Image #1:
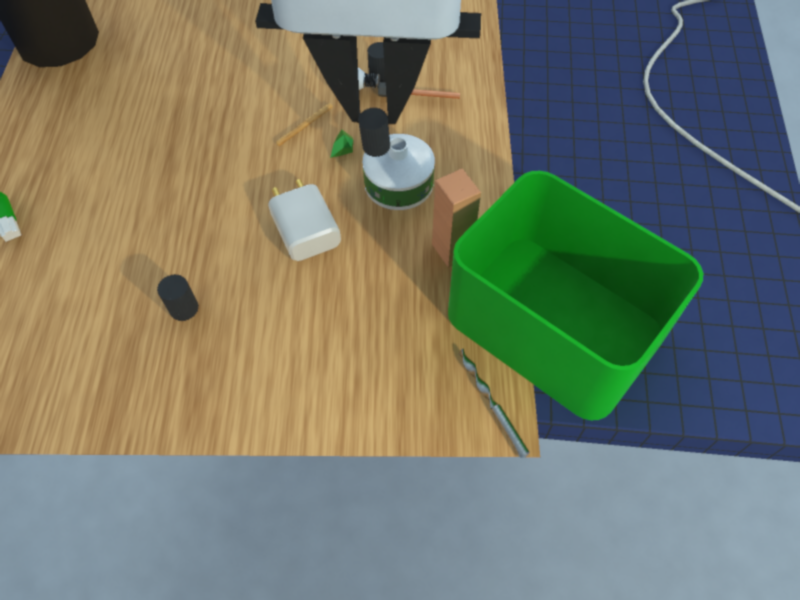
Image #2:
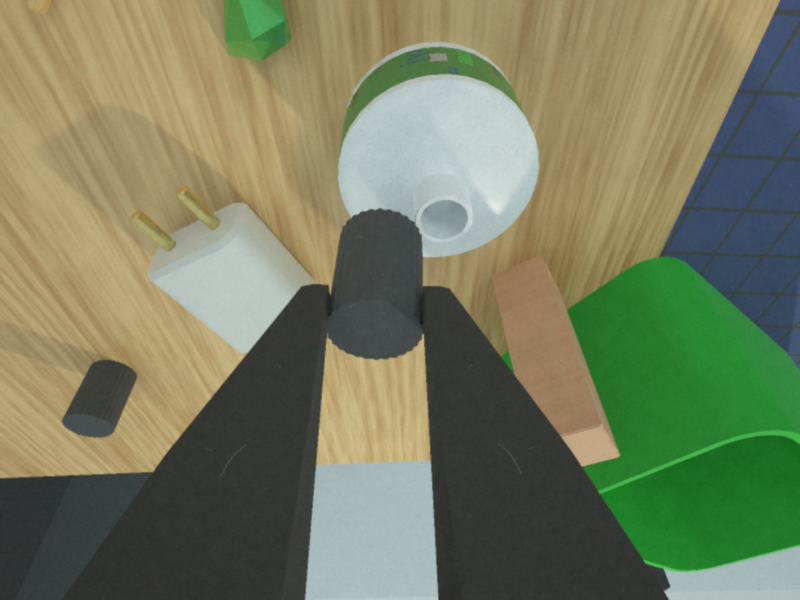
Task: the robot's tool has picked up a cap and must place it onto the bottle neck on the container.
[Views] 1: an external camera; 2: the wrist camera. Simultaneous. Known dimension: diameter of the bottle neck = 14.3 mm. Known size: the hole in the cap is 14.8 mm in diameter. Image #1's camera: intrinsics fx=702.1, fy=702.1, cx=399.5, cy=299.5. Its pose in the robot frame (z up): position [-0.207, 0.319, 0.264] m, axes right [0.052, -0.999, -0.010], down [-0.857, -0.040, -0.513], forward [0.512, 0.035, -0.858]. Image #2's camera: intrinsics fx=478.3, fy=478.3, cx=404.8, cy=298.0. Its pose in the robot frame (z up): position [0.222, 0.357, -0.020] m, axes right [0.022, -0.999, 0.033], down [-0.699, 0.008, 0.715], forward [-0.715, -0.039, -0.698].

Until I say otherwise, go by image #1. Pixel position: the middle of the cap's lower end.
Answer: (376, 146)
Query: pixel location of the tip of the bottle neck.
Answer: (398, 144)
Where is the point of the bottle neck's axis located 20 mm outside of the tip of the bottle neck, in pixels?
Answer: (397, 123)
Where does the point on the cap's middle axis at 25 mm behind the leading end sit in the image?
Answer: (373, 121)
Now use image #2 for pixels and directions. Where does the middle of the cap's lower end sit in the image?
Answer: (381, 241)
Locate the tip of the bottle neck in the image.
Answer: (444, 220)
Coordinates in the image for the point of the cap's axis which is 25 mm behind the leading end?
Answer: (375, 319)
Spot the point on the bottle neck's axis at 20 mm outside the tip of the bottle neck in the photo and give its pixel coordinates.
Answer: (452, 275)
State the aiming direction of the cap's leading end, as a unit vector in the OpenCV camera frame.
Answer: [0.02, -0.75, 0.67]
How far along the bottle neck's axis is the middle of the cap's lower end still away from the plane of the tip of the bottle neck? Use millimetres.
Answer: 2.3 mm
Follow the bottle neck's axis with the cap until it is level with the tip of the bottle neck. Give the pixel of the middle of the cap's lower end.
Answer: (381, 235)
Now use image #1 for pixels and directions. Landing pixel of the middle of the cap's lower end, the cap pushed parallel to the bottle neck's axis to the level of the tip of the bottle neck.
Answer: (376, 148)
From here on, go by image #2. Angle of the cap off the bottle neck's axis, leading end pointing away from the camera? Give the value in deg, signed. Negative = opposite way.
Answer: -2
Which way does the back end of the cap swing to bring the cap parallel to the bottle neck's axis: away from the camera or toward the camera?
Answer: toward
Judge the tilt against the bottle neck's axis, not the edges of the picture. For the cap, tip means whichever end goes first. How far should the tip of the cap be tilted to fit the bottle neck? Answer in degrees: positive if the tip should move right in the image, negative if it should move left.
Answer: -3°
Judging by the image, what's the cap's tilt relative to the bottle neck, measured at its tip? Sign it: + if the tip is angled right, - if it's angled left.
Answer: 3°
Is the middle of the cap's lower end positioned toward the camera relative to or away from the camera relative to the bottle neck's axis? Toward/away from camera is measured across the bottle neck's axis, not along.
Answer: away
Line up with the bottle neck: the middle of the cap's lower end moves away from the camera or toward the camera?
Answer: toward
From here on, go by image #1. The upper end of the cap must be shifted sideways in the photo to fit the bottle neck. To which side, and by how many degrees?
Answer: Right, 3°
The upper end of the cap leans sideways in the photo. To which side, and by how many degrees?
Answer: Left, 3°
